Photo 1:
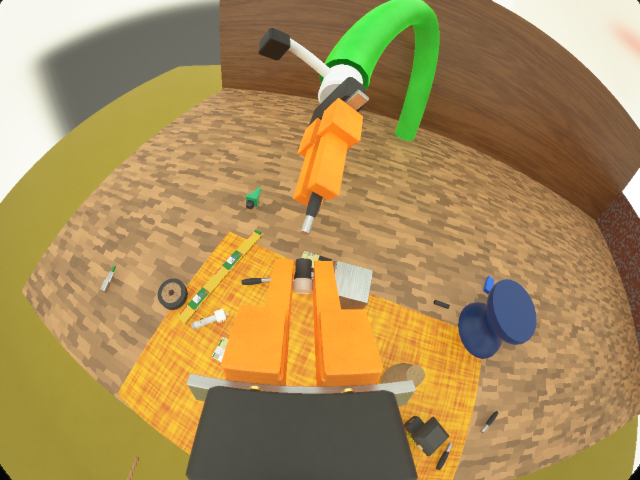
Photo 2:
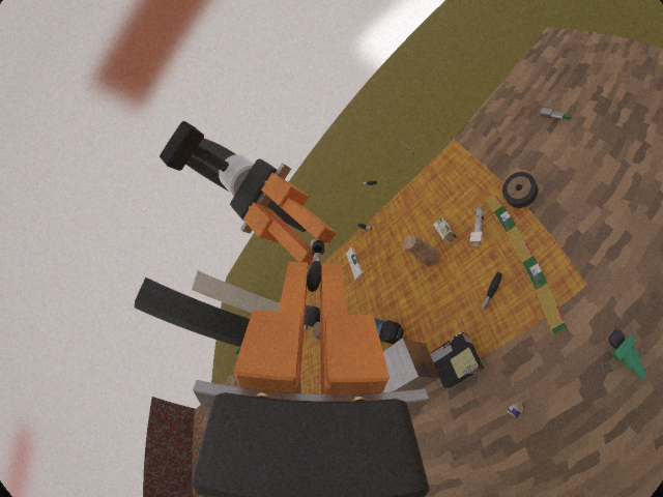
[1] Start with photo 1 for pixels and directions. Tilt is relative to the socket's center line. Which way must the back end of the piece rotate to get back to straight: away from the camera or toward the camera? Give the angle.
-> Toward the camera, 4°
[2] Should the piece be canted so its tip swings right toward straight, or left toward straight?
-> Right
